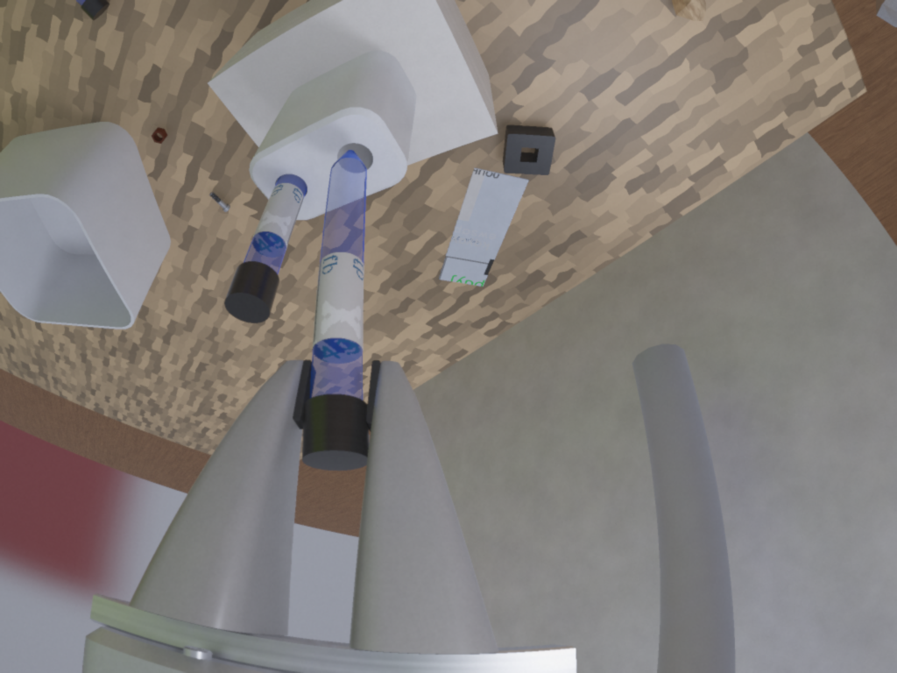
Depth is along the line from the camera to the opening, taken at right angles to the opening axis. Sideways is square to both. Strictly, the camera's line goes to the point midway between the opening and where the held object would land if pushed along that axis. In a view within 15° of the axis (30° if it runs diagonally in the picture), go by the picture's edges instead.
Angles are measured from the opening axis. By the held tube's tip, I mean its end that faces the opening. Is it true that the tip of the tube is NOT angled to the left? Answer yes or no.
no

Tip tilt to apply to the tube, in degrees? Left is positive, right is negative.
-7°

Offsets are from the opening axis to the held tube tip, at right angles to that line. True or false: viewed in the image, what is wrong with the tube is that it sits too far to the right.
False

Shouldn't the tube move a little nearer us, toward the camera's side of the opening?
No

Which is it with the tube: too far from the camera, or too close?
Too close to the camera, 3.0 mm.
